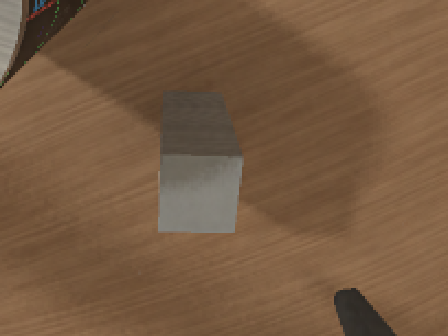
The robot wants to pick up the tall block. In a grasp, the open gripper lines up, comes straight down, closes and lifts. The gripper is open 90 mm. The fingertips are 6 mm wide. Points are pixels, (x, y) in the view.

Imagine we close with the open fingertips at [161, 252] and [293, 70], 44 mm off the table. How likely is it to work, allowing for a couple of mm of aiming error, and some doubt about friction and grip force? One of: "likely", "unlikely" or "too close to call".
too close to call
